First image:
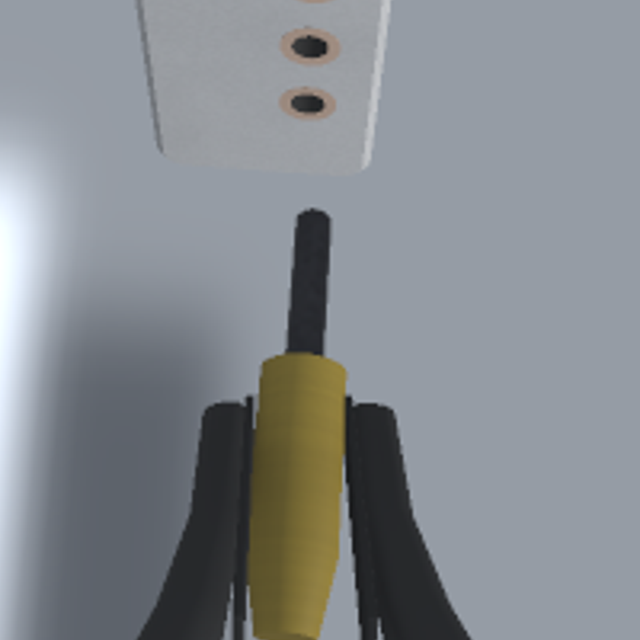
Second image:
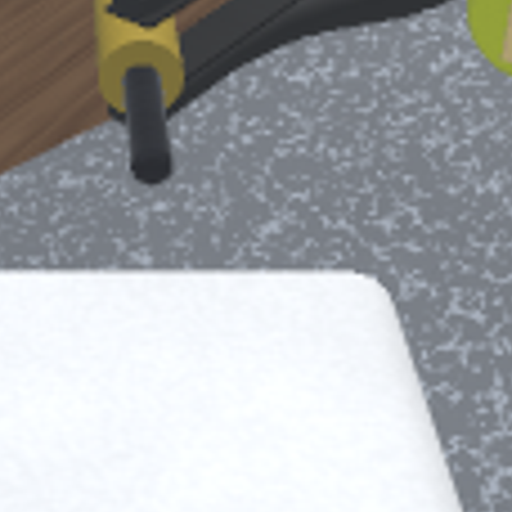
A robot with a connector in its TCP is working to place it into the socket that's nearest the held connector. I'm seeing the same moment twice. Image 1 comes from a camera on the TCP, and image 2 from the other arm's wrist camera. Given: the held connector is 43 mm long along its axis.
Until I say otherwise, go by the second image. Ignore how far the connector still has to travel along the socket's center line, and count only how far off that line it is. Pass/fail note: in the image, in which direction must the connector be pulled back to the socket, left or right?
Left
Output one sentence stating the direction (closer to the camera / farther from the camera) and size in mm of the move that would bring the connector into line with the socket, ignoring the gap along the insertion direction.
Move it 1.6 mm farther from the camera.
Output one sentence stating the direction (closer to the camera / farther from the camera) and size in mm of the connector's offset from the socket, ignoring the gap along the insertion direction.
The connector is 1.6 mm closer to the camera.
